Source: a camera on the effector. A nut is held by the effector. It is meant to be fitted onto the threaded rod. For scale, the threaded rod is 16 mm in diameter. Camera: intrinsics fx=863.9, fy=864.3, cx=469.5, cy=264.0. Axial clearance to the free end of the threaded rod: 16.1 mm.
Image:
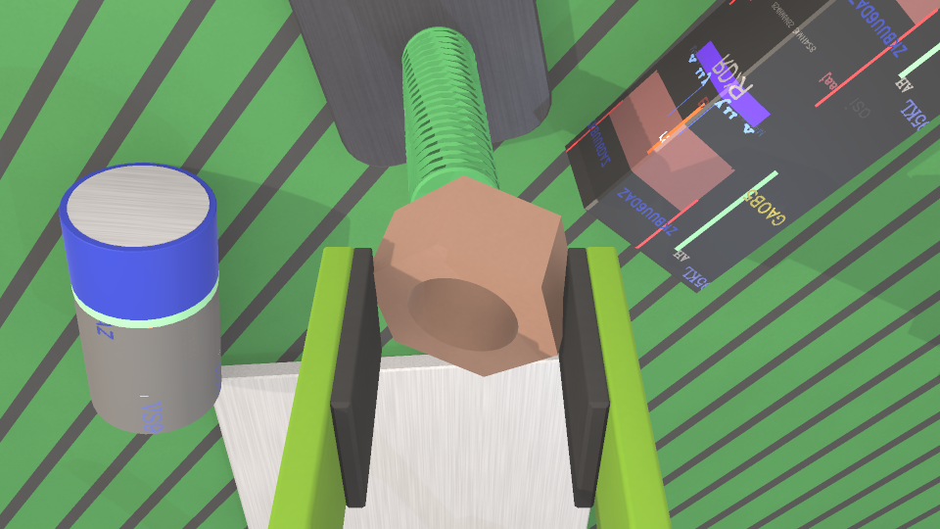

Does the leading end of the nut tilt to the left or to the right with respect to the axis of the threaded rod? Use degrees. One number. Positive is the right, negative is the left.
21
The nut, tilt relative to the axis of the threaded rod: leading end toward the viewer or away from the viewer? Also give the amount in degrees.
Toward, 7°
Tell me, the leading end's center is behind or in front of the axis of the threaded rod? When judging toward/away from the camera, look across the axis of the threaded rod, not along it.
In front
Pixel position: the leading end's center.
[486, 246]
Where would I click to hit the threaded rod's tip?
[456, 206]
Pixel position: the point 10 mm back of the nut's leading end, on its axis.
[468, 296]
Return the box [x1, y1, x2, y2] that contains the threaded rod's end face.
[413, 171, 498, 239]
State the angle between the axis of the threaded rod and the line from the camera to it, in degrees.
37°
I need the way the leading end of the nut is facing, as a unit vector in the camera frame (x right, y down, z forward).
[0.26, -0.74, 0.62]
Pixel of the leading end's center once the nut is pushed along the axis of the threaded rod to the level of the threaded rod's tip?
[476, 184]
